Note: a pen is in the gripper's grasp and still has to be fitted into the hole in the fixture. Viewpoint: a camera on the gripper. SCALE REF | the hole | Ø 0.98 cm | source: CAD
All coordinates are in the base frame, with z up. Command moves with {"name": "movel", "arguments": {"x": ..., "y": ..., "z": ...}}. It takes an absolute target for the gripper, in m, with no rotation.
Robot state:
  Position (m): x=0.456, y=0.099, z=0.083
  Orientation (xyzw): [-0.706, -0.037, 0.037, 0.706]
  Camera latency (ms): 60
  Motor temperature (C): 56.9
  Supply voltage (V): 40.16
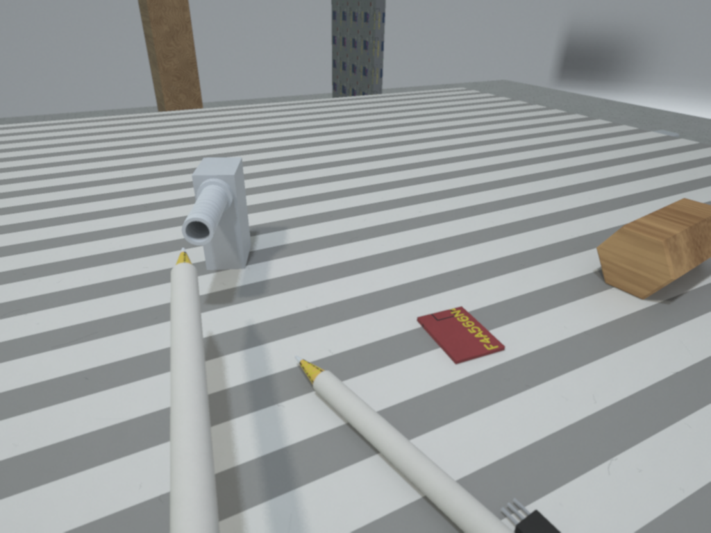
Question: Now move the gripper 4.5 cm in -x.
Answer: {"name": "movel", "arguments": {"x": 0.411, "y": 0.099, "z": 0.083}}
